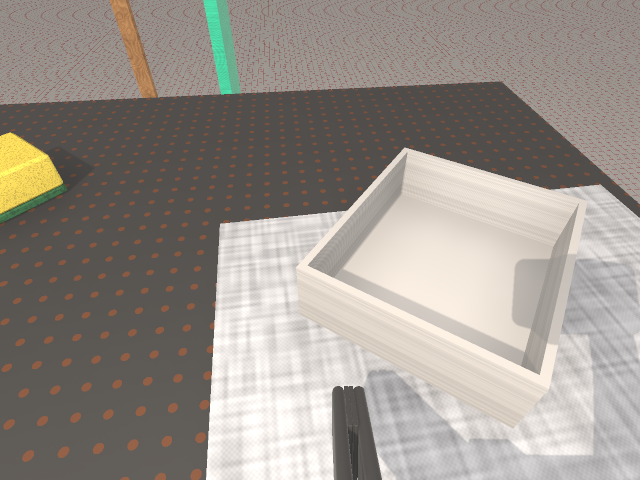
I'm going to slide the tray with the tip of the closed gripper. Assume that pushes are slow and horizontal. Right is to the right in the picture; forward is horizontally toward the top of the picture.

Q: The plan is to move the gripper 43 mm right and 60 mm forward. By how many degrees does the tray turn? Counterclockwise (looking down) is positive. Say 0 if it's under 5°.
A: 0

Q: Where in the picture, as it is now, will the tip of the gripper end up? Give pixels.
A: [425, 291]

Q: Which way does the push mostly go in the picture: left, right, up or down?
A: up

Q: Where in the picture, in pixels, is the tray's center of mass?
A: [444, 263]

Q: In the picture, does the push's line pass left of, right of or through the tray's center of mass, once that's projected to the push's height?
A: Through it

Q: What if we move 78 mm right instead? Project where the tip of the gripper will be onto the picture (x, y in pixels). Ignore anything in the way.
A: [544, 410]
